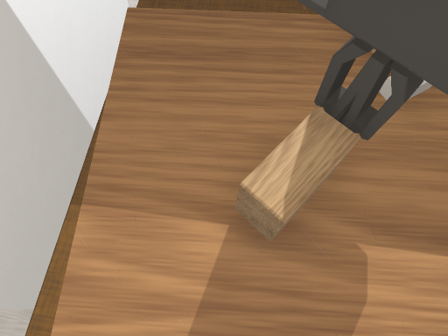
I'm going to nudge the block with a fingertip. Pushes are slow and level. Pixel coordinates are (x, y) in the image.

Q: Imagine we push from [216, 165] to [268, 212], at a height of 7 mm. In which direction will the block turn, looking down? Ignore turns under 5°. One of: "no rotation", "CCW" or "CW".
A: CCW
